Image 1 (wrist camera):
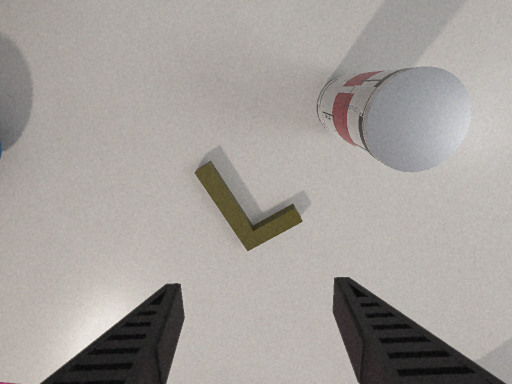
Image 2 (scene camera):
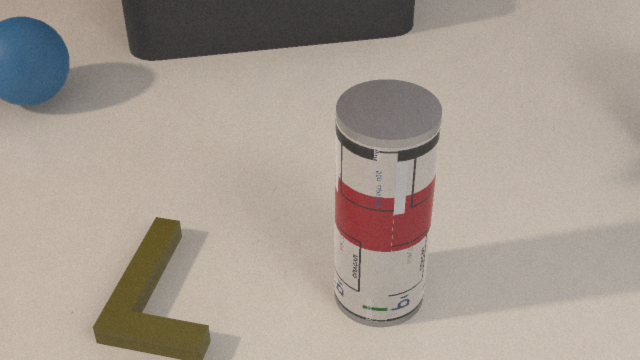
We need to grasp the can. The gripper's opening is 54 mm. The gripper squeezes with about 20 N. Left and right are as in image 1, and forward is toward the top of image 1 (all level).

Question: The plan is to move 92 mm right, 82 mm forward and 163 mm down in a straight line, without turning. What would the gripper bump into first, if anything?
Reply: The can
